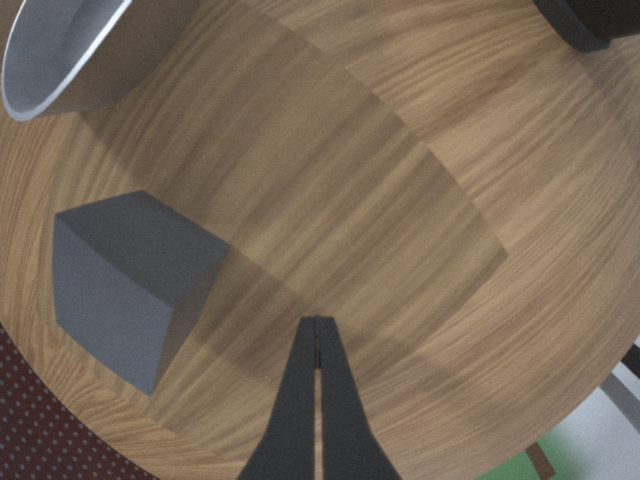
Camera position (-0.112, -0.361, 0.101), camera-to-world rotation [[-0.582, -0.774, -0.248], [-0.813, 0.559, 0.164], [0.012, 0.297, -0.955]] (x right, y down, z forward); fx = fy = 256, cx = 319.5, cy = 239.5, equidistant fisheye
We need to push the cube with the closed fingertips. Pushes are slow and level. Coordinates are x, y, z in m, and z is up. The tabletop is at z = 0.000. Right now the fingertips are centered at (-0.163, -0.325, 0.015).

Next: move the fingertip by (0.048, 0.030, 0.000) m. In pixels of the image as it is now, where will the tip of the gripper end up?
(188, 273)

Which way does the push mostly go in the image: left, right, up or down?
left

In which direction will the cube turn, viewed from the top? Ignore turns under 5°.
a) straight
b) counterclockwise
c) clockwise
b
